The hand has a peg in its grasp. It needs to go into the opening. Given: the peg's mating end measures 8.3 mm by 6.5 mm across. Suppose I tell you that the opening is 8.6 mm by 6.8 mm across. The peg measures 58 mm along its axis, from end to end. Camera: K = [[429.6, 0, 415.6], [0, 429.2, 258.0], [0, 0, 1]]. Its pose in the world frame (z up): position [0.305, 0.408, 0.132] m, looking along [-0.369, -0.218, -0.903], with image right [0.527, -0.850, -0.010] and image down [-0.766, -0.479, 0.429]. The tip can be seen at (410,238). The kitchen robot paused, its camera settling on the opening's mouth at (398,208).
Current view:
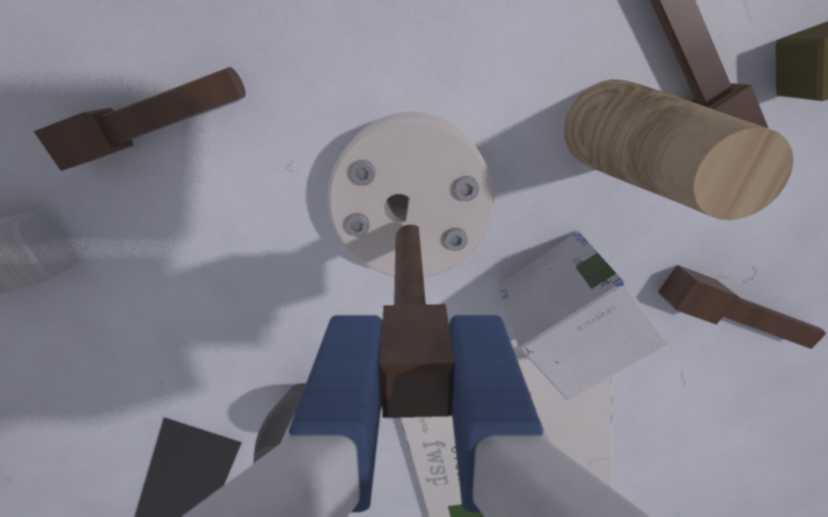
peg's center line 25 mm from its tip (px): (412,286)
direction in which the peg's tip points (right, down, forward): [-0.03, -0.47, 0.88]
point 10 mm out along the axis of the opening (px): (397,220)
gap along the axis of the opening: 7 mm
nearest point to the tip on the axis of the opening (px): (397,216)
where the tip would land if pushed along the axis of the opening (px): (410,229)
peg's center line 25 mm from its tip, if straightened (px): (407,281)
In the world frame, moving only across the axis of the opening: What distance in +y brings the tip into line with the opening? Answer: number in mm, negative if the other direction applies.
6
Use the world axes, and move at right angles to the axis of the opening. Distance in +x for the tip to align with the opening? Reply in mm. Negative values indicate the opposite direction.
4
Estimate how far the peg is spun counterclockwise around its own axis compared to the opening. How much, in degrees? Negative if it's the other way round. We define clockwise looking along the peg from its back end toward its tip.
9
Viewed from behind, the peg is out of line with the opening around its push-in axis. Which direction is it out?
Counterclockwise
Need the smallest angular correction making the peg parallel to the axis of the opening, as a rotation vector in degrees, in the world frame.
[-4, 1, 0]
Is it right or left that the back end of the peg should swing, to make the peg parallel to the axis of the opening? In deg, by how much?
3° left
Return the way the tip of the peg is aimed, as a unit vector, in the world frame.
[0.02, 0.06, -1.00]
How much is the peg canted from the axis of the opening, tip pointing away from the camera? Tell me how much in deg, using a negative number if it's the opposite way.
-3
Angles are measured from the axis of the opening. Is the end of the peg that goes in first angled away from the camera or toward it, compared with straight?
toward
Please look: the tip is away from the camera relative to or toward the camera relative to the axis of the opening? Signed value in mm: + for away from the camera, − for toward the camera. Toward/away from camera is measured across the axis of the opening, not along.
6
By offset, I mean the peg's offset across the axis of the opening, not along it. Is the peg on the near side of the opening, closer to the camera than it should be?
No
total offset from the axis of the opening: 7 mm
